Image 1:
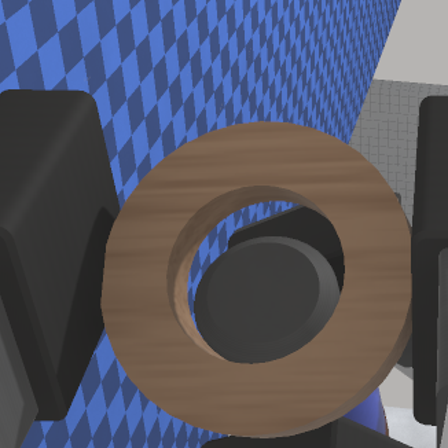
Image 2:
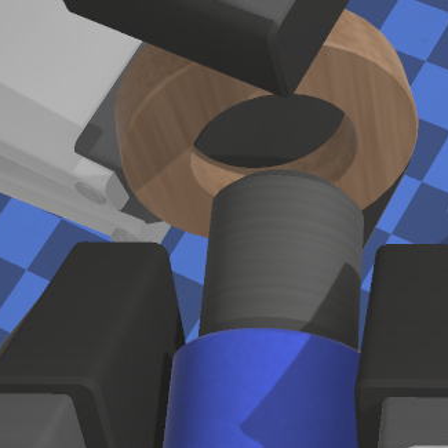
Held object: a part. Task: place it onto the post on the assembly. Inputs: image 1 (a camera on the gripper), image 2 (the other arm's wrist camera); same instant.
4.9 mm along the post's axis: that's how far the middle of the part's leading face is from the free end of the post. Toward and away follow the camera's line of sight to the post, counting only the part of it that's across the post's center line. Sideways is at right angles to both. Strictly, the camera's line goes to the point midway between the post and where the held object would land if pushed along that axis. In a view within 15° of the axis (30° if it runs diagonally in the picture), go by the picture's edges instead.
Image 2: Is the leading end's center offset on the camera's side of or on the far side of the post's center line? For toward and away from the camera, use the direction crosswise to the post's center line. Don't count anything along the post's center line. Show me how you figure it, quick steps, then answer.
Image 2: leading end at x=276, y=154, post at x=289, y=201
Image 1: leading end at x=271, y=284, post at x=263, y=291
Let g be the gap along the axis, d the offset away from image 2's camera, and s the offset to the right in image 2
s ≈ -1.9 mm
In image 2 it looks 5.0 mm out along the axis: 0.86 g - 0.51 d = 5.0
In image 1 it looks 1.1 mm across the axis (right is positive): -0.98 d + 0.22 s = 1.1
Solving: g = 4.9 mm, d = -1.5 mm
Answer: camera's side

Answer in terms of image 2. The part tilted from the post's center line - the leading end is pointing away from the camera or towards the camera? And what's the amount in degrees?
towards, 8°

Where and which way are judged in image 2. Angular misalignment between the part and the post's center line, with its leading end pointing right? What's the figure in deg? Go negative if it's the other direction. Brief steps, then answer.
Leading end at x=276, y=154
10 mm back along its center line: x=259, y=88
If it were straight, that would be at x=282, y=81
The difference has a component of 21.9 px left
At about 8.67 px/mm, that's 21.9 / 8.67 = 2.5 mm
Its rear end leans asin(2.5 / 10) = 14° that way, so its leading end points right
Answer: 14

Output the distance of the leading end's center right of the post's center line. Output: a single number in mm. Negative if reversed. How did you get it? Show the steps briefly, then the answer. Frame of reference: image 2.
Leading end at x=276, y=154, post at x=289, y=201
Gap along the axis ≈ 4.9 mm
Pushed straight on, it lands at x=273, y=192
Its miss has a component of 17.5 px left
Scale that way ≈ 8.97 px/mm
Offset = 17.5 / 8.97 = 2.0 mm
Answer: -2.0
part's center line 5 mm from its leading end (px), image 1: x=258, y=275
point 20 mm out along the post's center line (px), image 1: x=227, y=199
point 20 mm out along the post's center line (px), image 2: x=300, y=56
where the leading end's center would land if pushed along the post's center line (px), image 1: x=278, y=303
